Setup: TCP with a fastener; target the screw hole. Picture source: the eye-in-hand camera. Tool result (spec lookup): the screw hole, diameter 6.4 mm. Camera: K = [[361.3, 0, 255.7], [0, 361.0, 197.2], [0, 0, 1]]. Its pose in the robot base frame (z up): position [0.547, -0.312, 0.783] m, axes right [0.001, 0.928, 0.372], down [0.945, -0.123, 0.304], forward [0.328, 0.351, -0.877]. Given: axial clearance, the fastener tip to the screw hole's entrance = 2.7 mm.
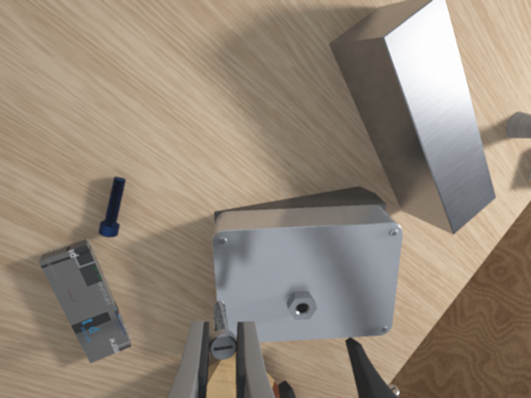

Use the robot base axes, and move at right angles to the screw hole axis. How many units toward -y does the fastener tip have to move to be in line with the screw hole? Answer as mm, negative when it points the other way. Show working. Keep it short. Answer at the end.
Move to the right ≈ 43.1 mm, along [-0.07, 0.94, 0.34]
Move further from the camera ≈ 8.5 mm, along [1.00, 0.07, 0.01]
y: 43.1 × 0.94 + 8.5 × 0.07 = 41.1 mm
So: -41.1

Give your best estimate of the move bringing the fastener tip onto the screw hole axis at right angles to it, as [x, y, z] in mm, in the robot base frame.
[5.3, 41.0, 14.6]

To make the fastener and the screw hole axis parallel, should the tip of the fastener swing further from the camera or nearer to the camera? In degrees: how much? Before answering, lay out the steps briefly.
Tip at (219, 305)
30 mm back along its center line: (222, 337)
If it were straight, that would be at (215, 348)
The difference has a component of 9.1 px nearer to the camera
At about 1.87 px/mm, that's 9.1 / 1.87 = 4.9 mm
Its tail end leans asin(4.9 / 30) = 9° that way, so its tip points further from the camera
So: nearer, 9 deg

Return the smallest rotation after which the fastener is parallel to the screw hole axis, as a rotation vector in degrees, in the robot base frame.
[6, 9, 3]

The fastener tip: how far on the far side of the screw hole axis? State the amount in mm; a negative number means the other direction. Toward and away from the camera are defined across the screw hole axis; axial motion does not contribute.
-8.5

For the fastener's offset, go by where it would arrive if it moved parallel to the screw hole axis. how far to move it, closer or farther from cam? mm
farther, 8.5 mm

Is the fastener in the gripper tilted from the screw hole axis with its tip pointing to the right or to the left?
left

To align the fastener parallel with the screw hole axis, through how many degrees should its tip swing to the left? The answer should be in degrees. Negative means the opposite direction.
-7
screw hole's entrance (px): (302, 309)
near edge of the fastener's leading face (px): (218, 300)
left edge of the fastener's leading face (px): (213, 306)
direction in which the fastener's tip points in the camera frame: [-0.14, -0.17, 0.97]
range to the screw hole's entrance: 20.1 cm
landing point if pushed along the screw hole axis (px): (219, 302)
